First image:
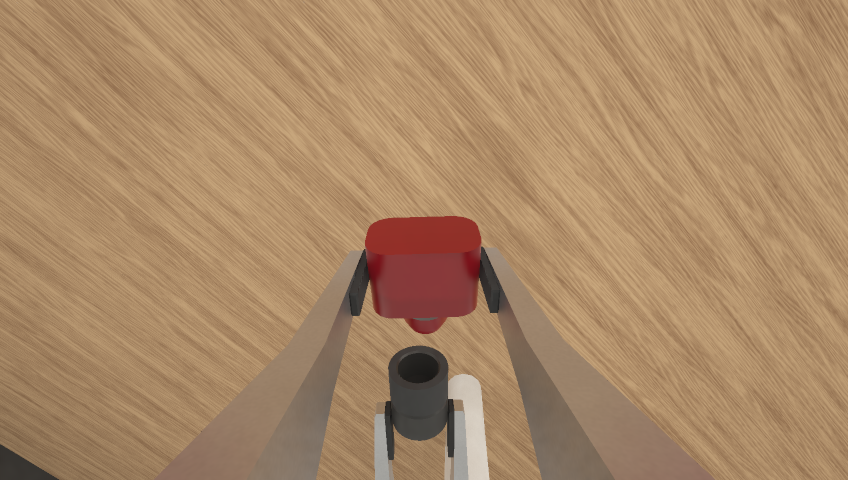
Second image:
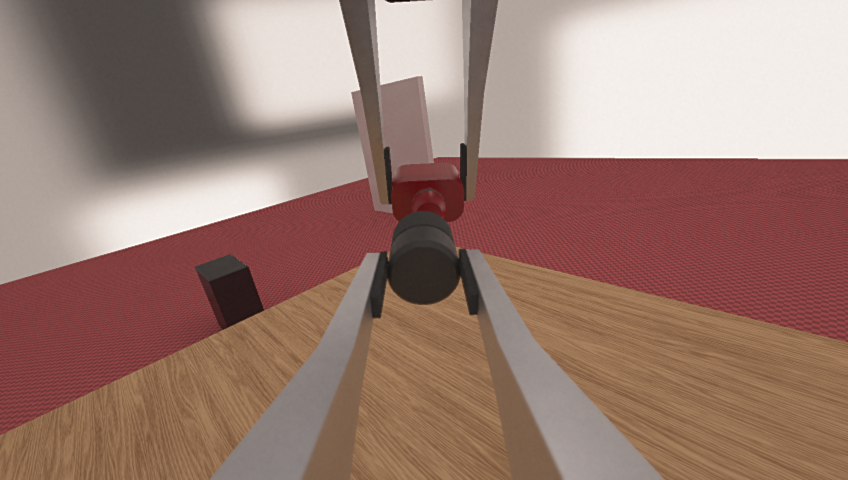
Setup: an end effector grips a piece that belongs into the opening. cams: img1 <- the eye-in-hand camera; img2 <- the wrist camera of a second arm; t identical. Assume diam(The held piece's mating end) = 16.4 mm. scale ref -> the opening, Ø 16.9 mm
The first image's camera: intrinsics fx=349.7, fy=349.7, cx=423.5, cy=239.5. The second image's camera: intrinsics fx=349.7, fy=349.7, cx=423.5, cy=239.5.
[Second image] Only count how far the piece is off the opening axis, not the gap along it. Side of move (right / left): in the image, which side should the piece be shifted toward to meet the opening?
Left
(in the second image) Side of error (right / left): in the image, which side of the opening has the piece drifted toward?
Right
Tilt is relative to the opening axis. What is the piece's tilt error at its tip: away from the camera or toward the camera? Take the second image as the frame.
The tip is off by 7° away from the camera.
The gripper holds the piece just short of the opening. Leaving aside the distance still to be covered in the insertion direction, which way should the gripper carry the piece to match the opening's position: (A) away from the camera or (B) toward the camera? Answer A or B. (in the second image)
A
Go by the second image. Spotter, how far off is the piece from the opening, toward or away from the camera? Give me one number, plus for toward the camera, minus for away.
+2.5 mm
